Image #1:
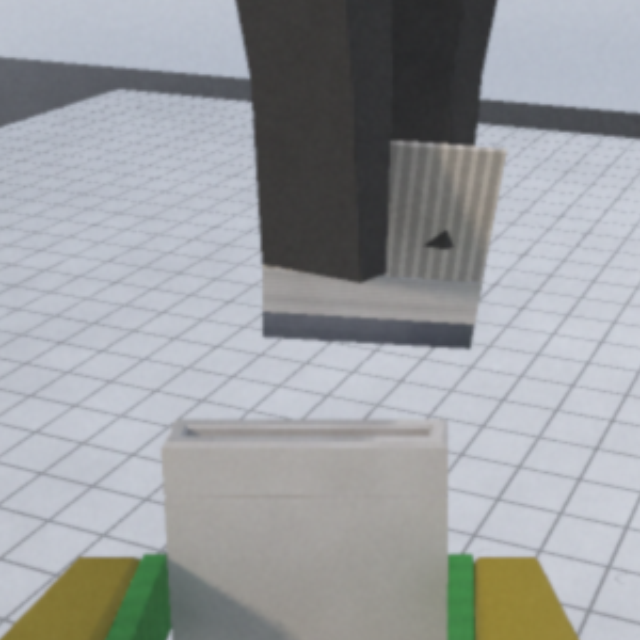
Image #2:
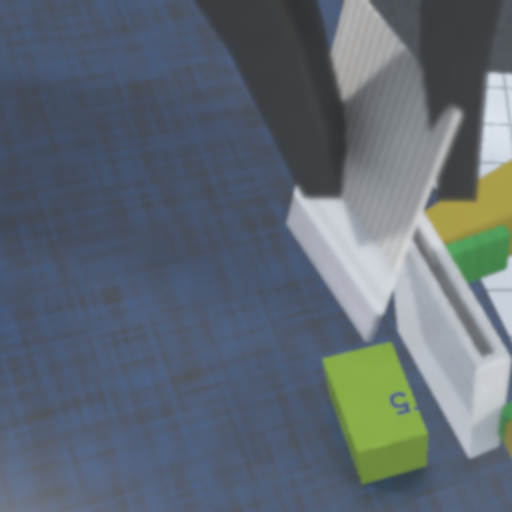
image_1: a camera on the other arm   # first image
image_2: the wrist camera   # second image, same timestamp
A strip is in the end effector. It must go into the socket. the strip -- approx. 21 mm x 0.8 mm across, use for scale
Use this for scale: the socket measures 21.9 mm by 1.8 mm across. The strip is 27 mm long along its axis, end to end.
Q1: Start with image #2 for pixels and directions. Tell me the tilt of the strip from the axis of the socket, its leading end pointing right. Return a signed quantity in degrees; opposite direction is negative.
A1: -24

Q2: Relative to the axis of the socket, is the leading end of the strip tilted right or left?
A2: Left

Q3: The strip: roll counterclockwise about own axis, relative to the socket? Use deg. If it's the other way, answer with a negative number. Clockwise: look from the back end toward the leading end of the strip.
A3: 2

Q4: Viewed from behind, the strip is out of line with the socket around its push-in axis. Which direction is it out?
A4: Counterclockwise

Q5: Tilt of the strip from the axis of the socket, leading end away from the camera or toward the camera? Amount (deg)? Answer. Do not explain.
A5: Toward, 17°

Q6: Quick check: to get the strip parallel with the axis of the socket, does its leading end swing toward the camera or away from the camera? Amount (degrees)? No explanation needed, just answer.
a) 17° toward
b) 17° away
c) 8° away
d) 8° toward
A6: b
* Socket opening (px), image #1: [307, 430]
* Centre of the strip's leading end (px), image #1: [367, 340]
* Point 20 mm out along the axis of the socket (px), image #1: [301, 217]
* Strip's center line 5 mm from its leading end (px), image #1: [370, 308]
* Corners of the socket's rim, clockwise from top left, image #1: [188, 425], [429, 425], [429, 434], [183, 434]
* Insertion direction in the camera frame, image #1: [0.00, 0.98, 0.21]
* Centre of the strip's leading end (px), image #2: [328, 280]
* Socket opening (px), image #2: [447, 286]
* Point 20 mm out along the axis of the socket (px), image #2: [448, 154]
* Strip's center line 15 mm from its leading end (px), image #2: [365, 163]
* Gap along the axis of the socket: 2.8 mm
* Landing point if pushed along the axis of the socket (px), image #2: [331, 296]
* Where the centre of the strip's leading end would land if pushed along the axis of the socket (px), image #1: [367, 366]

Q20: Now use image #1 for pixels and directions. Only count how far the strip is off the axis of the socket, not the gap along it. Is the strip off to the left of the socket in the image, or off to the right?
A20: It's off to the right.

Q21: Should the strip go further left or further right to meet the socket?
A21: left

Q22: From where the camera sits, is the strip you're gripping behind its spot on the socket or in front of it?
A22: Behind

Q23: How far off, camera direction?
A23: 13.3 mm too far from the camera.
